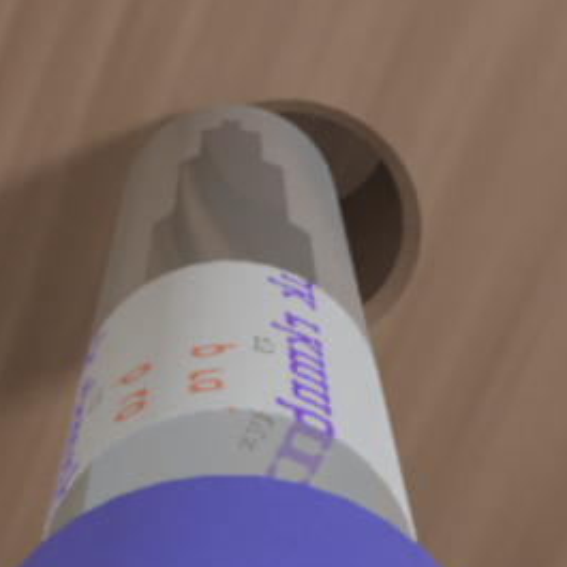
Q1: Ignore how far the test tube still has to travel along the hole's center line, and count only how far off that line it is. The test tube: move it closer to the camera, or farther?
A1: Farther

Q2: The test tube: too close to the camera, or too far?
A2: Too close

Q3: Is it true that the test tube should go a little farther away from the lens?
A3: Yes

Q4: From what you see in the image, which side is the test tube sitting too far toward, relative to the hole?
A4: The left

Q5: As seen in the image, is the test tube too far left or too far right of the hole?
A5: Too far left

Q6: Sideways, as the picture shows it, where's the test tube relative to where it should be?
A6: Too far left

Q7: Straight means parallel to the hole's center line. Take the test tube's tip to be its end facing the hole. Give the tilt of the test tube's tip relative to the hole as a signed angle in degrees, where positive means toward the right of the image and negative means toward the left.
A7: -4°
